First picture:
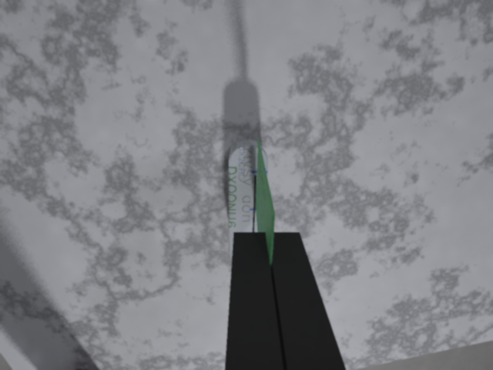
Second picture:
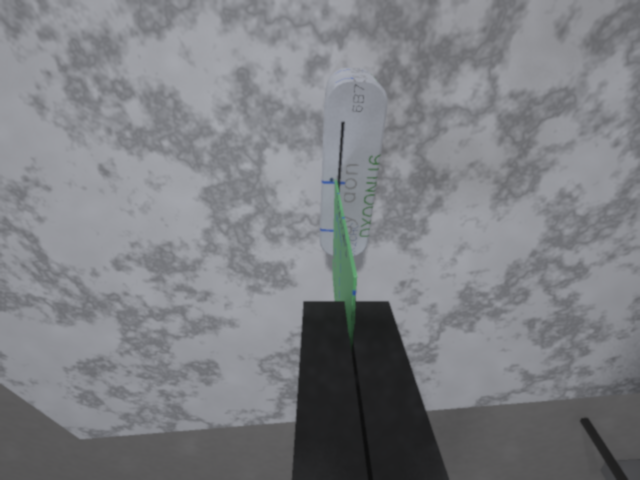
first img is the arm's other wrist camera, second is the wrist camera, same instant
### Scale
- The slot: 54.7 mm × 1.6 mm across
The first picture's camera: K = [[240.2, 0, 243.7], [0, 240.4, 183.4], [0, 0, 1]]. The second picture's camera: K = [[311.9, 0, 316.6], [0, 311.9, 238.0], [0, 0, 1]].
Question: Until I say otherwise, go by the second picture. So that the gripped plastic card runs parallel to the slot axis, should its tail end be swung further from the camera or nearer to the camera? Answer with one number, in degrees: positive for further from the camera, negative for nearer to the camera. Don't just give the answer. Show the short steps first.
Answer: If it were straight, the gripped plastic card would be seen about 33° from end-on
It's seen about 24° from end-on
Its tail end leans 33 - 24 = 9° nearer to the camera, so its tip points further from the camera
Answer: 9
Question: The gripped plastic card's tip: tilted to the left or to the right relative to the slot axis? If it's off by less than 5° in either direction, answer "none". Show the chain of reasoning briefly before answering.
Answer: Tip at (334, 230)
50 mm back along its center line: (340, 285)
If it were straight, that would be at (335, 301)
The difference has a component of 6.0 px to the right
At about 2.64 px/mm, that's 6.0 / 2.64 = 2.3 mm
Its tail end leans asin(2.3 / 50) = 3° that way, so its tip points to the left
Answer: none
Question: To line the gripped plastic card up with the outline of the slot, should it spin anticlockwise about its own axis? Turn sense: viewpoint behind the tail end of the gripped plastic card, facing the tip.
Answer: No
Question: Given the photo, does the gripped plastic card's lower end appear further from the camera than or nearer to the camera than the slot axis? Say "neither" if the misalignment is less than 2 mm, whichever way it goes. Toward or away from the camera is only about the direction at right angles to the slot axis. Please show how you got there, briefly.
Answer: The second picture: tip at (334, 230), slot at (339, 179)
The first picture: tip at (257, 178), slot at (254, 211)
Let g be the gap along the axis, d the offset away from the second picture's camera, and s the offset to the right in the second picture
s ≈ -3.2 mm
In the second picture it looks 25.7 mm out along the axis: 0.41 g + 0.91 d + 0.02 s = 25.7
In the first picture it looks -21.1 mm out along the axis: 0.4 g - 0.91 d - 0.11 s = -21.1
Solving: g = 5.3 mm, d = 25.9 mm
Answer: Further
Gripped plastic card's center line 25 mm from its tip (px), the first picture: (259, 196)
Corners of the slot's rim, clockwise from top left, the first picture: (254, 175), (256, 175), (253, 243), (251, 243)
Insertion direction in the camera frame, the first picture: [-0.04, -0.29, 0.96]
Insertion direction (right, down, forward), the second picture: [0.04, -0.57, 0.82]
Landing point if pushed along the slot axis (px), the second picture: (334, 225)
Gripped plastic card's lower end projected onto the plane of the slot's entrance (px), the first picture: (256, 176)
